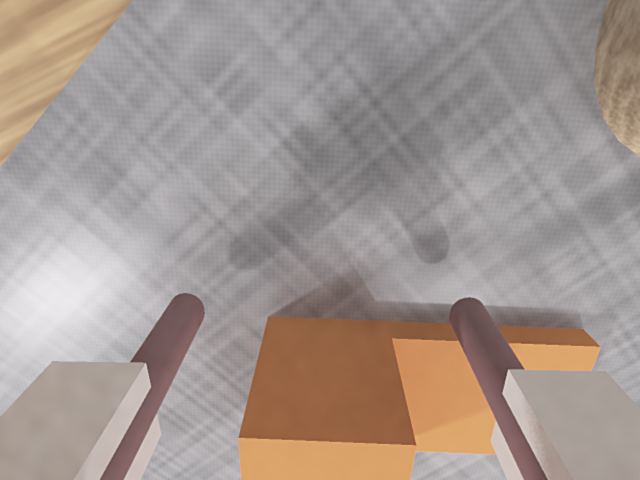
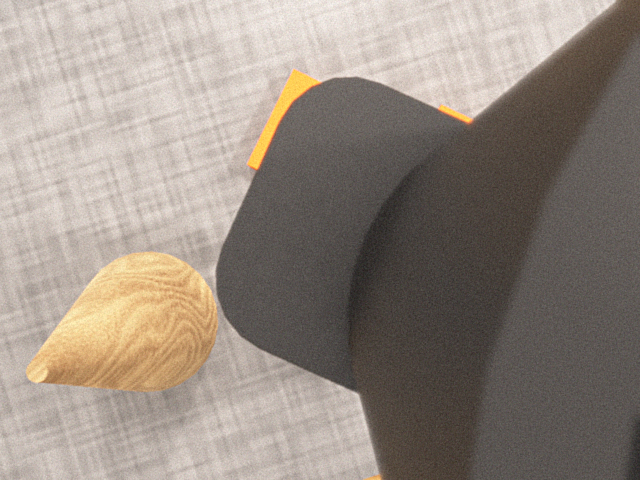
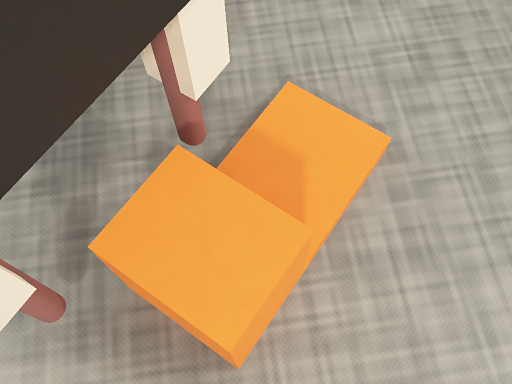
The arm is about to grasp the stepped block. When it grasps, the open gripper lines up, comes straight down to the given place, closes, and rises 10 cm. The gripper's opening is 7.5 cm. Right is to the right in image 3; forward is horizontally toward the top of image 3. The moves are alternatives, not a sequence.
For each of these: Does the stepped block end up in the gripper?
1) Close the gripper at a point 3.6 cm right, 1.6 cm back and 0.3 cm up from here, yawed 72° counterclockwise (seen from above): Yes.
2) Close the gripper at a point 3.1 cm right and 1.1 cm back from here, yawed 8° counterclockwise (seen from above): Yes.
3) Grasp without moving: No.
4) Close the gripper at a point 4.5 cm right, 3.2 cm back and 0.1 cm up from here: Yes.
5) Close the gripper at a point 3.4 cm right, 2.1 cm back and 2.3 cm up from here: Yes.
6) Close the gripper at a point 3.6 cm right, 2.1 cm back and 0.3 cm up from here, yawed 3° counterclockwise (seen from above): Yes.
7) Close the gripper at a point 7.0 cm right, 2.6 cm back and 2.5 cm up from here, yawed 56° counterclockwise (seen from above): No.
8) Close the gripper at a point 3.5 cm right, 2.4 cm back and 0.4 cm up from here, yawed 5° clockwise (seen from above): Yes.
